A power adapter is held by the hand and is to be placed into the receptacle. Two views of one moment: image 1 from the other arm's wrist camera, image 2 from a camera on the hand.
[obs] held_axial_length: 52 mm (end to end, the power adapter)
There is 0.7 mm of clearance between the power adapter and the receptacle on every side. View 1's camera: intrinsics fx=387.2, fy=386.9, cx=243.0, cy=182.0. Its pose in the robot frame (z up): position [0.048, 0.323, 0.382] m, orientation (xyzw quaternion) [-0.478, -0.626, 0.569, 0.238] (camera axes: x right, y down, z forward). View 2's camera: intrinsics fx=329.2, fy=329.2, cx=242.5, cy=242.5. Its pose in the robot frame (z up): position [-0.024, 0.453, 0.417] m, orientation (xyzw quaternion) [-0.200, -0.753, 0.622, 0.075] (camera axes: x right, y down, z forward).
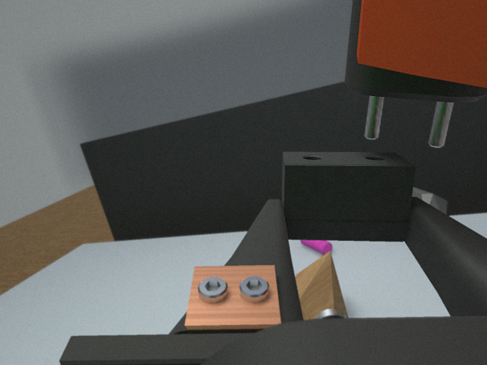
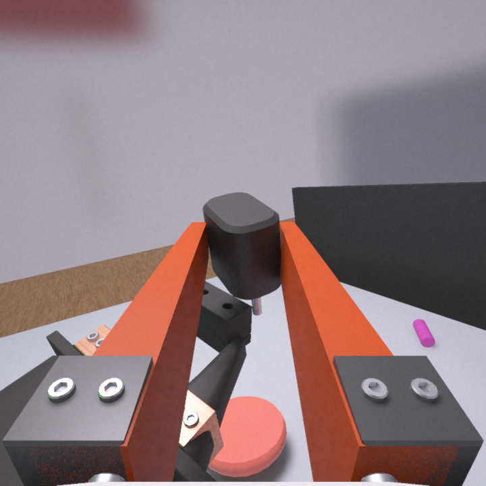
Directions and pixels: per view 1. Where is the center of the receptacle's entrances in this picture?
(343, 157)

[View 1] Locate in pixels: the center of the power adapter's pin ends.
(402, 141)

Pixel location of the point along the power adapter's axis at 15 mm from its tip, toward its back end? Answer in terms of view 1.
(410, 93)

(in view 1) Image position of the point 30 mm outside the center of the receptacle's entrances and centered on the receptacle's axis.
(350, 55)

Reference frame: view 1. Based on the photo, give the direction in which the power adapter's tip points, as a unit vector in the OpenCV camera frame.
[0.01, 0.90, 0.44]

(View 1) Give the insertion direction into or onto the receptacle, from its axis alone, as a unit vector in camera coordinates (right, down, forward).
[0.01, 0.96, 0.28]

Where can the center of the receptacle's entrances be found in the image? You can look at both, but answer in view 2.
(215, 298)

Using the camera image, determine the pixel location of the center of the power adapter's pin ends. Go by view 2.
(248, 302)

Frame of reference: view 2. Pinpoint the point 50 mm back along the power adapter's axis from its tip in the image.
(239, 211)

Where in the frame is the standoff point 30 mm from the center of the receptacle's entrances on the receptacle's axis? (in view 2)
(215, 246)

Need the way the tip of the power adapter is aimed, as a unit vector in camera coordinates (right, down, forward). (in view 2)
[0.09, 0.86, 0.50]

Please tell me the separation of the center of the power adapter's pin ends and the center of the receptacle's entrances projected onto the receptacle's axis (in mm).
4.2 mm

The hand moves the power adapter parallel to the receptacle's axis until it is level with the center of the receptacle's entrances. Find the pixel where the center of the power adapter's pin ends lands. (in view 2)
(248, 309)

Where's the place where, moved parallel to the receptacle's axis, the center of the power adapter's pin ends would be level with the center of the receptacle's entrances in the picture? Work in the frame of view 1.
(401, 154)

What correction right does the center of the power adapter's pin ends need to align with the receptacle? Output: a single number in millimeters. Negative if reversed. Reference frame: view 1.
-16.8

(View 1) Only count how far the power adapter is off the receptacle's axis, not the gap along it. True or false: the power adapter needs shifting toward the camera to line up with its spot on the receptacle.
True

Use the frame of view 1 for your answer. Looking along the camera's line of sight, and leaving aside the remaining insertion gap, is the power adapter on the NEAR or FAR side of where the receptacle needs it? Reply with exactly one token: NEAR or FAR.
FAR

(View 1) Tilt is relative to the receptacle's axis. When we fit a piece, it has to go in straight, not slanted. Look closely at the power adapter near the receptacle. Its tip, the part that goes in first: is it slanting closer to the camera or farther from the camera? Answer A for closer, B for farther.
B

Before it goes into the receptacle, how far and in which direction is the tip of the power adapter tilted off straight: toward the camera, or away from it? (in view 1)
9° away from the camera

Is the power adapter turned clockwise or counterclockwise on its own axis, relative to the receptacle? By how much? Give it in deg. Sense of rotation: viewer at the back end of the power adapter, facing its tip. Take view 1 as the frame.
clockwise, 21°

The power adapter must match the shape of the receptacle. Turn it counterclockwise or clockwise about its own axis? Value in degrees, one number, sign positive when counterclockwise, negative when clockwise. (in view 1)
+21

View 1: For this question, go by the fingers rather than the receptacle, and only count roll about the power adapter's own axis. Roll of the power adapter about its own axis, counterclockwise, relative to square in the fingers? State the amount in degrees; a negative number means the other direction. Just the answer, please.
+26

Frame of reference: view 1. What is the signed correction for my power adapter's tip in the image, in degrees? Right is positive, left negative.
3°

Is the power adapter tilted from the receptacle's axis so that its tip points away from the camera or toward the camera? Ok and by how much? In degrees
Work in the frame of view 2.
away, 7°

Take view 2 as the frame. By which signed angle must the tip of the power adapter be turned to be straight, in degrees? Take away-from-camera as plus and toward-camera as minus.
-7°
